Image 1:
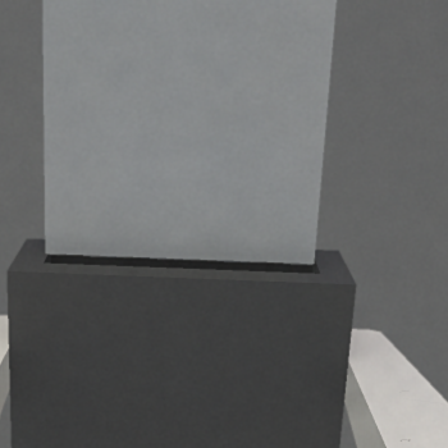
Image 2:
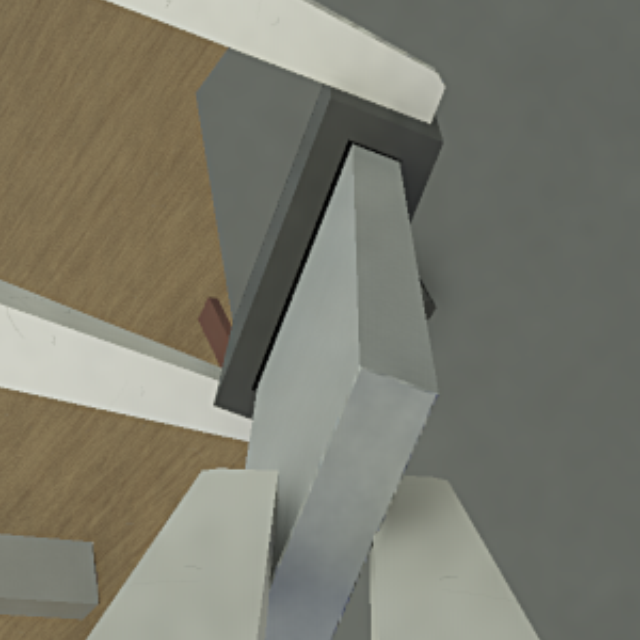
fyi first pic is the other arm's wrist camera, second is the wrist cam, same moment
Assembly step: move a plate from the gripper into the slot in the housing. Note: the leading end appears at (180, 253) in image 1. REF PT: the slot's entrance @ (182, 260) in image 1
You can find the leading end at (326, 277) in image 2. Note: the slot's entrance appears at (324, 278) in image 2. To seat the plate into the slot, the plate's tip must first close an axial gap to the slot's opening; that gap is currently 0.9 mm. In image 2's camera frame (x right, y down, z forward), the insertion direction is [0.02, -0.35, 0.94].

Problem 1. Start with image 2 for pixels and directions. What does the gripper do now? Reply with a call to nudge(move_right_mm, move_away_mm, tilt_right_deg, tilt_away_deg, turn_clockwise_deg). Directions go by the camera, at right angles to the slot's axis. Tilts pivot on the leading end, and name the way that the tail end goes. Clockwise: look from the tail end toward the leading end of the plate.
nudge(-0.2, 0.3, 0, 0, 0)
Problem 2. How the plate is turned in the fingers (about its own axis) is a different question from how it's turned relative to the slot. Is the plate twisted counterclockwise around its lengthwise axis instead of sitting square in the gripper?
no
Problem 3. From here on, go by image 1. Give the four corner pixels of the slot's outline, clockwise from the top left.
(51, 247), (313, 257), (320, 273), (43, 263)
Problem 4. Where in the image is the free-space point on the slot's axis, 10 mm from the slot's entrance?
(185, 188)
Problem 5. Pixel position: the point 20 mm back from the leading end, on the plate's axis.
(185, 104)
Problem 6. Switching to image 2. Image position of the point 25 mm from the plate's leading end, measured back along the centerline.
(324, 332)
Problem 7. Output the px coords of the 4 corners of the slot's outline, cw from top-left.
(348, 139), (402, 160), (302, 408), (251, 389)
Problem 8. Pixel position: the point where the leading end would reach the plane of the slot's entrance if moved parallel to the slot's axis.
(326, 275)
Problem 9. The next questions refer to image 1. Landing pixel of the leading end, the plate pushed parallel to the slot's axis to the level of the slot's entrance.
(179, 259)
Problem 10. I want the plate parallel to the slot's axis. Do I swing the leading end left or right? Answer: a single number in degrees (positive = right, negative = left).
0
